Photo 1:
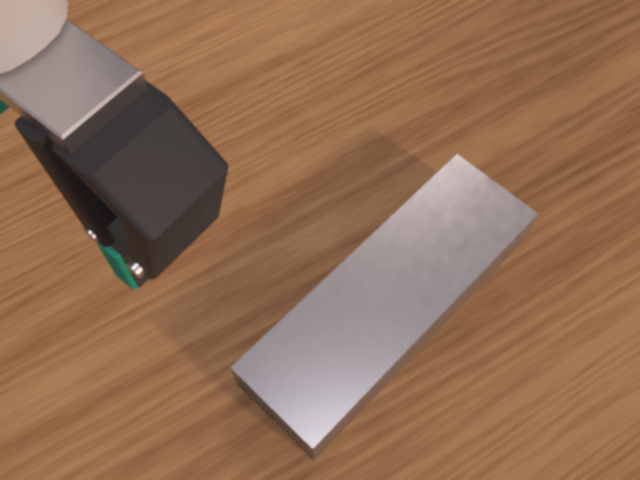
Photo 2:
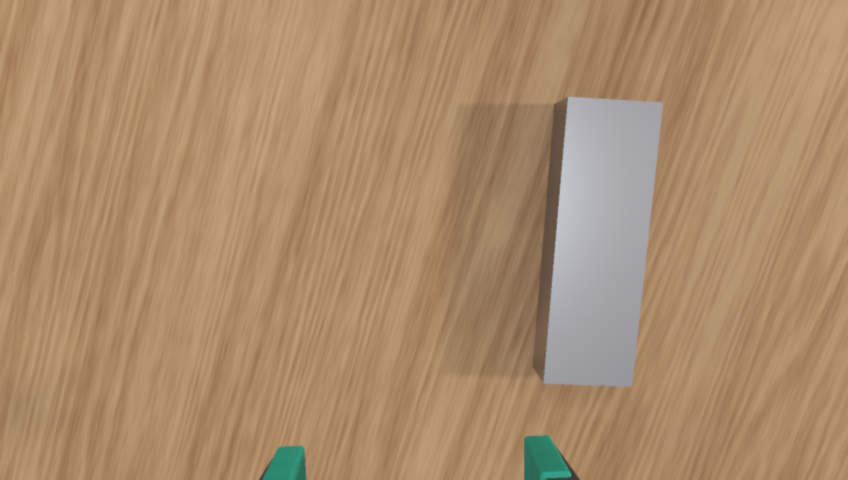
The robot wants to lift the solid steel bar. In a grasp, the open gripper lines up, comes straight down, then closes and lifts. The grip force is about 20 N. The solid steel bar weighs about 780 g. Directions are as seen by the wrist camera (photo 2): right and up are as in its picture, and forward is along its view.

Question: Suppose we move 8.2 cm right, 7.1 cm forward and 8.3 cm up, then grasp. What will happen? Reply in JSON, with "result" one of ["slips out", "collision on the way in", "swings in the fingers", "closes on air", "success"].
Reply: {"result": "success"}

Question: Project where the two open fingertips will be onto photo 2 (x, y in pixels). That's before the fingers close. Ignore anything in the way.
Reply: [522, 224] and [669, 219]
